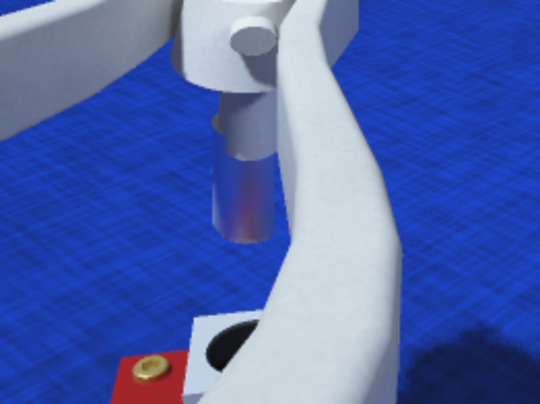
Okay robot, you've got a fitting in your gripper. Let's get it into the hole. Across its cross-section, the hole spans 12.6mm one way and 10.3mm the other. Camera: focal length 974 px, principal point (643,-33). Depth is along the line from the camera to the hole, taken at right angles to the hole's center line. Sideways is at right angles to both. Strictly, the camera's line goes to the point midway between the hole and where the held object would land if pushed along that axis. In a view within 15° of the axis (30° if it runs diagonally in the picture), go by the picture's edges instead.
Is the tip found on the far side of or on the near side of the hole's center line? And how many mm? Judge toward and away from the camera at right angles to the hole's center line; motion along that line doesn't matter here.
Far side, 3.1 mm
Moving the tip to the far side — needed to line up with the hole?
No
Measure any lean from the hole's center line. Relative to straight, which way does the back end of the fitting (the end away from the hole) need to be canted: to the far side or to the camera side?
Far side
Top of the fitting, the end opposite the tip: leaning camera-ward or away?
Camera-ward
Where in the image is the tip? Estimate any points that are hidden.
(250,226)
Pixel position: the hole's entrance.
(252,346)
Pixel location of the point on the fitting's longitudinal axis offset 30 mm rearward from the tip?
(252,51)
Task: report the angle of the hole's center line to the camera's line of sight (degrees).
52 deg
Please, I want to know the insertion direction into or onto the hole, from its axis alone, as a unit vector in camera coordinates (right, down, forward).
[-0.10, 0.95, 0.29]
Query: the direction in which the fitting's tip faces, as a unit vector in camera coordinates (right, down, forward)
[-0.13, 0.94, 0.32]
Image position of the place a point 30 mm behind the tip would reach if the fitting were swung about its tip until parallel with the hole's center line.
(248,47)
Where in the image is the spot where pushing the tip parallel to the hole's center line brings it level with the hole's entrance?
(252,334)
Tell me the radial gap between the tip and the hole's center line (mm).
3.1 mm
